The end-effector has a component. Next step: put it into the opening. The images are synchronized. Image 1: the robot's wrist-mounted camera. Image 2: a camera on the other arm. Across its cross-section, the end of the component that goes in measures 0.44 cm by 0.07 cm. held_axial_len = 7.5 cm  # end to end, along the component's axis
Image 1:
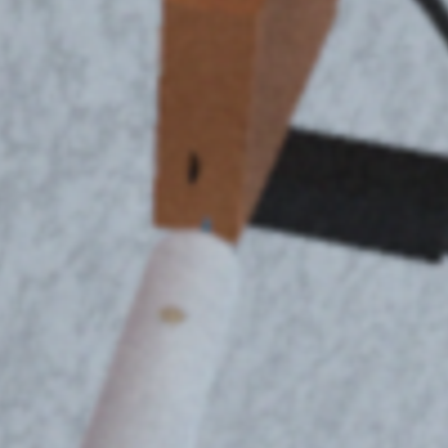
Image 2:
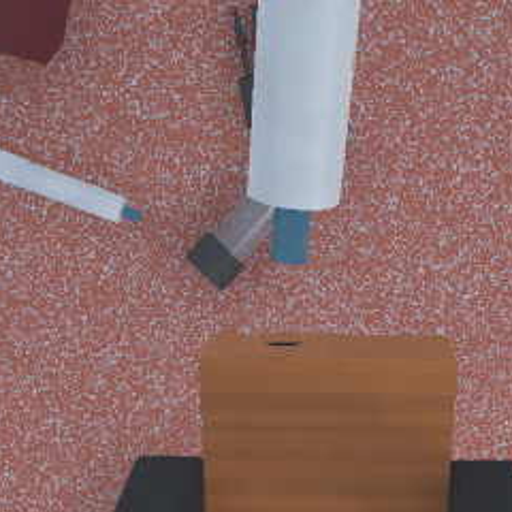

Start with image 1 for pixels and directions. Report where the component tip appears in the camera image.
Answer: x=206, y=231
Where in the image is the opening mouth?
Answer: x=193, y=168
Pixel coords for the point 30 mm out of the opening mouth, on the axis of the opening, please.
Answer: x=111, y=337
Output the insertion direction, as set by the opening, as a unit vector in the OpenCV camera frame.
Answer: [0.36, -0.63, 0.69]
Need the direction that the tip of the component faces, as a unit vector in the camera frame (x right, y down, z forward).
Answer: [0.27, -0.58, 0.77]
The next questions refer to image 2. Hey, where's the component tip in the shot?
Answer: x=288, y=263
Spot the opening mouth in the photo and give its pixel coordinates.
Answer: x=283, y=343
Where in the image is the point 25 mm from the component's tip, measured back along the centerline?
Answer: x=307, y=30
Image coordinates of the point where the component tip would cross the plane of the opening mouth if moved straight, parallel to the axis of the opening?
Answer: x=288, y=355
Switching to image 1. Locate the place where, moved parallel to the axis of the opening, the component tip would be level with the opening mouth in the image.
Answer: x=234, y=170
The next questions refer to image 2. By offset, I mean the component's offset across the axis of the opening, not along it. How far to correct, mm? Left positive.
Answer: 0.7 mm
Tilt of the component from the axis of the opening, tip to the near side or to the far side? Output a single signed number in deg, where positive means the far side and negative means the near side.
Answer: 5.8
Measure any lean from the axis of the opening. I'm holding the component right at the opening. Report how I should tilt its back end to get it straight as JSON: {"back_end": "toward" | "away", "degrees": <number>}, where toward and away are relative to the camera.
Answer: {"back_end": "away", "degrees": 5.8}
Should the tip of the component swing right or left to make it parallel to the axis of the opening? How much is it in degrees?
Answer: right, 4.9°
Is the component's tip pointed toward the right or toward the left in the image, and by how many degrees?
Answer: Toward the left, 4.9°
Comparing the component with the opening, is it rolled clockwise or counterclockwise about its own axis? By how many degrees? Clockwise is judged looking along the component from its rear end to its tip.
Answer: Can't tell exactly from this view: somewhere between 6.0° clockwise and 22.0° counterclockwise. I'd look again from closer, or from another side.
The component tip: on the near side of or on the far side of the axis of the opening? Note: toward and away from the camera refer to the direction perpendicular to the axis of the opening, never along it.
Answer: near side
